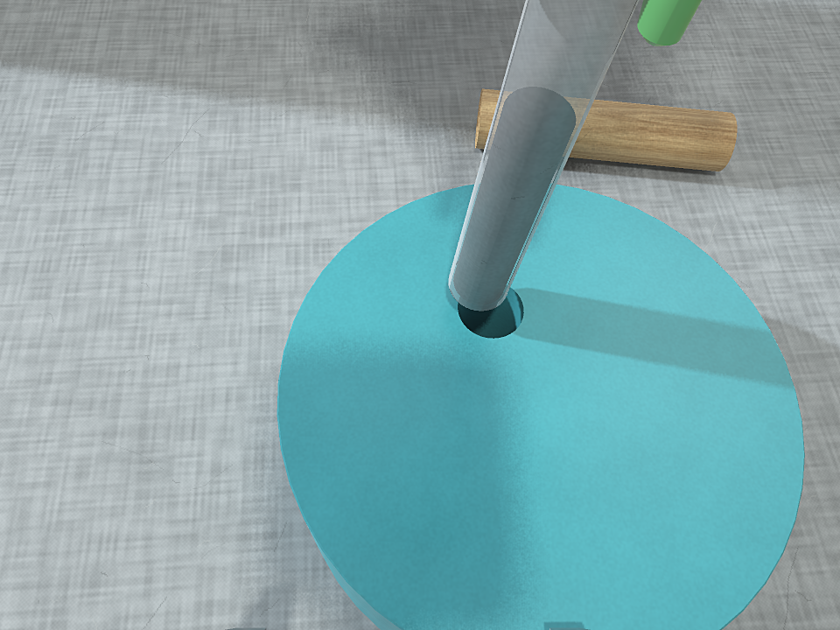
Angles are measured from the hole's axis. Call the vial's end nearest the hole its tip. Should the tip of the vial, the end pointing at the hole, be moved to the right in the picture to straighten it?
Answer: Yes
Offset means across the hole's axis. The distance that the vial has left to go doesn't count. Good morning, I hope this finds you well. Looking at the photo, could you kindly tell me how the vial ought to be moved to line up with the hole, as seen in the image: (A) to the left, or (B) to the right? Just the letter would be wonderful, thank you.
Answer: B
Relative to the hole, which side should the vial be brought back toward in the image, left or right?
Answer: Right
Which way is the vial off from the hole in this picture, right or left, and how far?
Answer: Left, 3.8 mm
